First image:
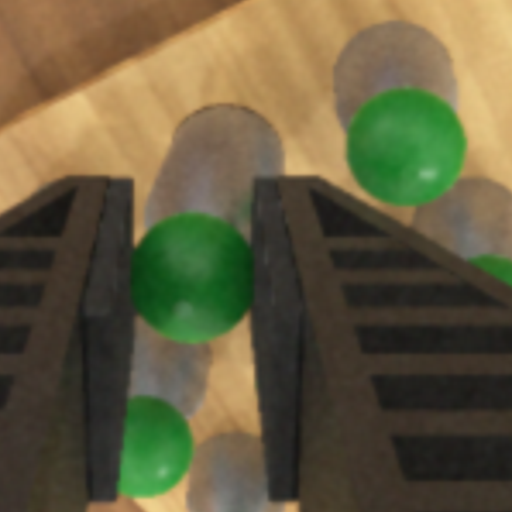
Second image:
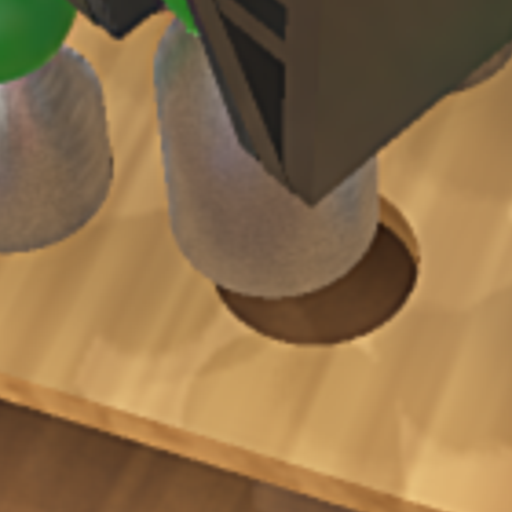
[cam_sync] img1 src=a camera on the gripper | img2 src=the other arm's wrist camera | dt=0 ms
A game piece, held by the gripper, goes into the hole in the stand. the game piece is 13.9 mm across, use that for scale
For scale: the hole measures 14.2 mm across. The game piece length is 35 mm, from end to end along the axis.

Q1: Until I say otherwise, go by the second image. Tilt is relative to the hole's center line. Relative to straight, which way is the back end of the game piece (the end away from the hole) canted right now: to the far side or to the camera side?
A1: Camera side
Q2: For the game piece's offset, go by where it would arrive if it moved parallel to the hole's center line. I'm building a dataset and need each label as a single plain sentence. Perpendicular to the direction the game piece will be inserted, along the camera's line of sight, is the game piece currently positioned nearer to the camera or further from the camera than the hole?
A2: It is positioned nearer to the camera.
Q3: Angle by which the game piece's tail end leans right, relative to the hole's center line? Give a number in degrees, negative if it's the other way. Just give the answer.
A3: 0
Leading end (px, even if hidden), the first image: (227, 161)
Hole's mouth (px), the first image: (226, 156)
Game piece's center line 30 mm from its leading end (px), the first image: (190, 284)
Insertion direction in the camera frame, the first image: [0.08, -0.47, 0.88]
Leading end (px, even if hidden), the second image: (274, 211)
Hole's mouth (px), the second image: (314, 259)
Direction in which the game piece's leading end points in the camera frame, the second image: [0.10, 0.66, 0.74]
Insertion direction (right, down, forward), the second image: [0.10, 0.72, 0.69]
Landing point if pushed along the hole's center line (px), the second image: (278, 277)
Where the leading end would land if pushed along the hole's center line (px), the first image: (230, 135)
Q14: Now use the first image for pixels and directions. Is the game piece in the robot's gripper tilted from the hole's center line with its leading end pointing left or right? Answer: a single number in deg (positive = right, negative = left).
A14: +4
